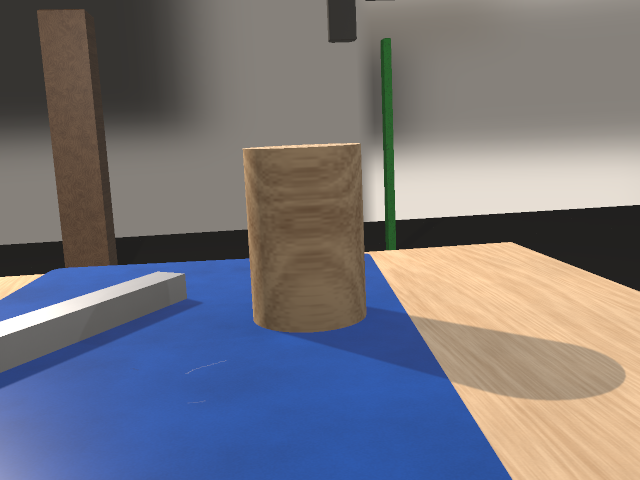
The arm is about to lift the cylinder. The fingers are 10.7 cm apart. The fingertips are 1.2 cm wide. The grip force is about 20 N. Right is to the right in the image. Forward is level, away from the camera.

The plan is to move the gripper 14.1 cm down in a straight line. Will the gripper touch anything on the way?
Yes.
